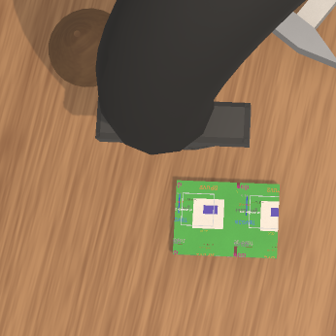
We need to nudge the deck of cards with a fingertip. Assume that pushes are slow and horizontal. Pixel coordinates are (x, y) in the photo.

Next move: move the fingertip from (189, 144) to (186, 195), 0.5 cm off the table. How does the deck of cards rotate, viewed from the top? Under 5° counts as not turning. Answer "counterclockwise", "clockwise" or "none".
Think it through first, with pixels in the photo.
In the photo, it goes mostly down.
The center of mass is at (227, 219).
The push's line passes left of the center of mass.
Pushing down, left of the center of mass, turns it counterclockwise.
Answer: counterclockwise
